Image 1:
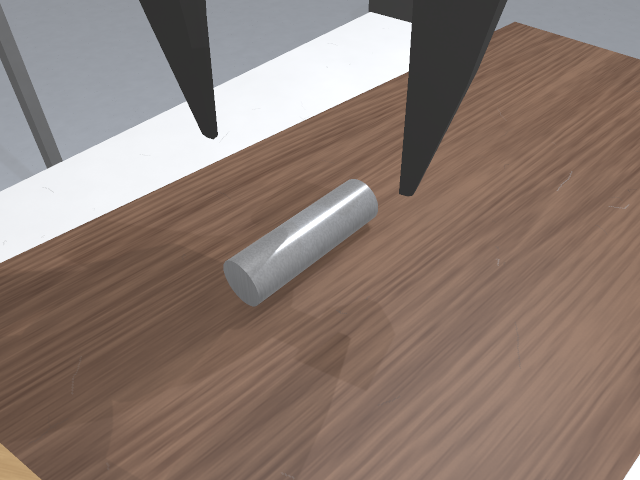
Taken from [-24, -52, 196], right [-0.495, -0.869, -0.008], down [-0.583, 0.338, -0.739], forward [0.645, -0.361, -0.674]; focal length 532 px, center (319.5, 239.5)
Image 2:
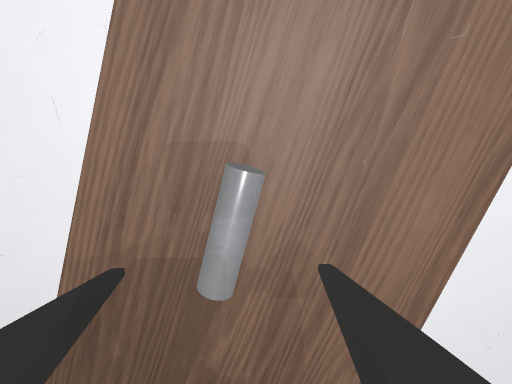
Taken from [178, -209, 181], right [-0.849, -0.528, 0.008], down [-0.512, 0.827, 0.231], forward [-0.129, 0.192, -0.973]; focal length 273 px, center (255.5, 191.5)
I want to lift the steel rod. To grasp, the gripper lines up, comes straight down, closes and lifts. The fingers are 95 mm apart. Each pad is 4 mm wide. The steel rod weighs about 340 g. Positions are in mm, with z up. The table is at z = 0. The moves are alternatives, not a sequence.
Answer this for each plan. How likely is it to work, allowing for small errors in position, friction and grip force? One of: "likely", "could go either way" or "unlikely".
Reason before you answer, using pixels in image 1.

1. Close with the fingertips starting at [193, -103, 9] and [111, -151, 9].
Open fingertips: [204, 229] and [363, 295]
Their height above the table: 9 mm
Way in: clear.
The fingers overlap it by 17 mm from their tips.
Width at the pads: 27 mm
Once gripped, the pads press on it about 15° from head-on.
Weight: about 340 g
Center of mass: [305, 238], 18 mm horizontally from the middle of where it's gripped
The pads can hold that.
Answer: likely

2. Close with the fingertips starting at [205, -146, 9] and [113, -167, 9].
Open fingertips: [267, 192] and [390, 280]
Their height above the table: 9 mm
Way in: clear.
The fingers overlap it by 17 mm from their tips.
Width at the pads: 25 mm
Once gripped, the pads press on it head-on.
Weight: about 340 g
Center of mass: [305, 238], 13 mm horizontally from the middle of where it's gripped
The pads can hold that.
Answer: likely

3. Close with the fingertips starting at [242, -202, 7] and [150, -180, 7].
Open fingertips: [320, 139] and [370, 229]
Their height above the table: 7 mm
Way in: clear.
The fingers overlap it by 18 mm from their tips.
They only catch its edge, so the first finger pushes it aside.
Answer: unlikely

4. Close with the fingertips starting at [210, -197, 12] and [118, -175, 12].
Open fingertips: [339, 159] and [399, 263]
Their height above the table: 12 mm
Way in: clear.
The fingers overlap it by 14 mm from their tips.
They meet a corner or a slope.
That's too steep for friction to hold.
Answer: unlikely

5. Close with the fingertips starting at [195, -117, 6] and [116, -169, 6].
Open fingertips: [229, 221] and [390, 278]
Their height above the table: 6 mm
Way in: clear.
The fingers overlap it by 19 mm from their tips.
Width at the pads: 27 mm
Once gripped, the pads press on it about 15° from head-on.
Weight: about 340 g
Center of mass: [305, 238], 1 mm horizontally from the middle of where it's gripped
The pads can hold that.
Answer: likely

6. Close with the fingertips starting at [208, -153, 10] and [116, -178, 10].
Open fingertips: [276, 184] and [404, 265]
Their height above the table: 10 mm
Way in: clear.
The fingers overlap it by 15 mm from their tips.
Width at the pads: 25 mm
Once gripped, the pads press on it head-on.
Weight: about 340 g
Center of mass: [305, 238], 22 mm horizontally from the middle of where it's gripped
The pads can hold that.
Answer: likely
